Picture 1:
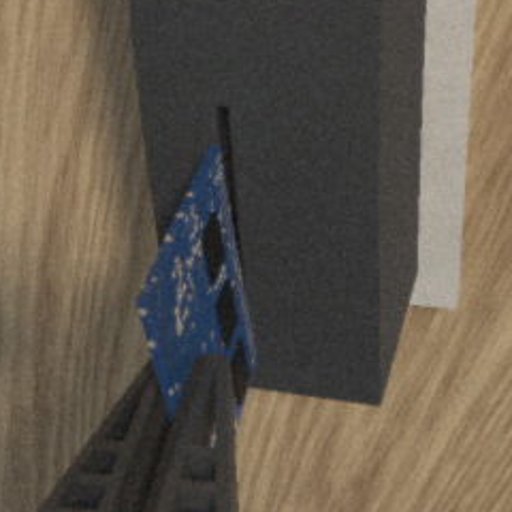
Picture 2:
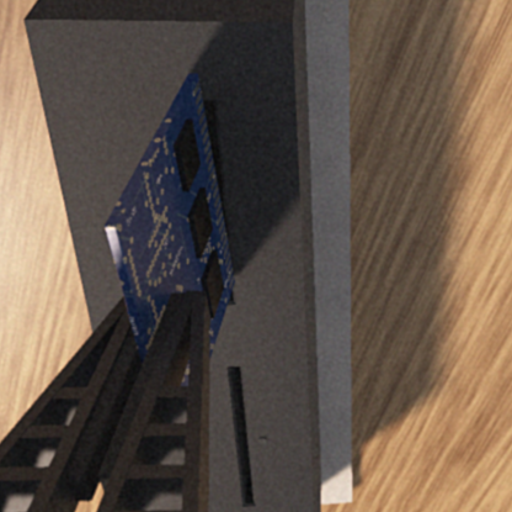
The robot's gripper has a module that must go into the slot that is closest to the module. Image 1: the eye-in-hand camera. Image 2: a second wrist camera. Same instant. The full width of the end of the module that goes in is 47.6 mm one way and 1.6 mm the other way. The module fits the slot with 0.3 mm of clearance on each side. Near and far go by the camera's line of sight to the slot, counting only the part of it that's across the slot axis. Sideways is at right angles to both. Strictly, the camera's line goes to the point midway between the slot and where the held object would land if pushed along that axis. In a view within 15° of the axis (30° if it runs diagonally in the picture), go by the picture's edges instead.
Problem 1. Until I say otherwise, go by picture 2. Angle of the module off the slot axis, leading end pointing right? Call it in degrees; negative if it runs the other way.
6
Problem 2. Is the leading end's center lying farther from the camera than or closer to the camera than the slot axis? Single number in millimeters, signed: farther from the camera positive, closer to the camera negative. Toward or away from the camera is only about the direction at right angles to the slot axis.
-6.2
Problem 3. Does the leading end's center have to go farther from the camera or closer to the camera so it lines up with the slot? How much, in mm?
farther, 6.2 mm
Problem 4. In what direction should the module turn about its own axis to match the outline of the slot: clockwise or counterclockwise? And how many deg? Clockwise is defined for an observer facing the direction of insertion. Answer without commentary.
clockwise, 4°
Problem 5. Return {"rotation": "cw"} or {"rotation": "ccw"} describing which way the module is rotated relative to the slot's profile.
{"rotation": "ccw"}
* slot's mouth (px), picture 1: (231, 227)
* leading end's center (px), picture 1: (234, 257)
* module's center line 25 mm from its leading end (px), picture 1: (203, 346)
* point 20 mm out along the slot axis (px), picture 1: (192, 292)
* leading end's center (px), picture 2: (213, 184)
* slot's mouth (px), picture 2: (218, 210)
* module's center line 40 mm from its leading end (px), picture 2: (151, 337)
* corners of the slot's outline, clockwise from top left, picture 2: (200, 102), (213, 102), (233, 302), (222, 303)
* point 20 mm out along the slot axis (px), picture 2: (205, 279)
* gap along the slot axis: 0.5 mm
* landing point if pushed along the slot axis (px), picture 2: (214, 183)
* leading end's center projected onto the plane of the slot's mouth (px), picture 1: (235, 256)
